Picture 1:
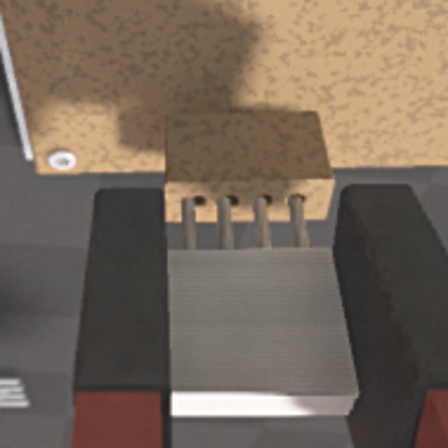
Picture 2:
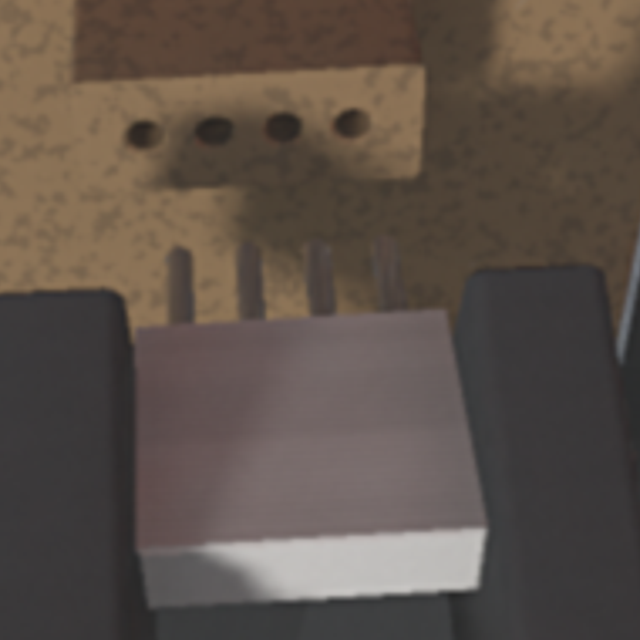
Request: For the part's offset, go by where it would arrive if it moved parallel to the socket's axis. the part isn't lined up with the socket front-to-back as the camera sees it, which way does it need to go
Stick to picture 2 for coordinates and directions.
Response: forward, toward the camera
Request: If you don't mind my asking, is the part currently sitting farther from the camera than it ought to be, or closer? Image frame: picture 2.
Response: farther
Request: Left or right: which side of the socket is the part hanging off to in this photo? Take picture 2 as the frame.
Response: right
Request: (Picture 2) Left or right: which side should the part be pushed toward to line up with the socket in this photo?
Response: left
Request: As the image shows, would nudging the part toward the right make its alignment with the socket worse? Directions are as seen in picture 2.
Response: Yes
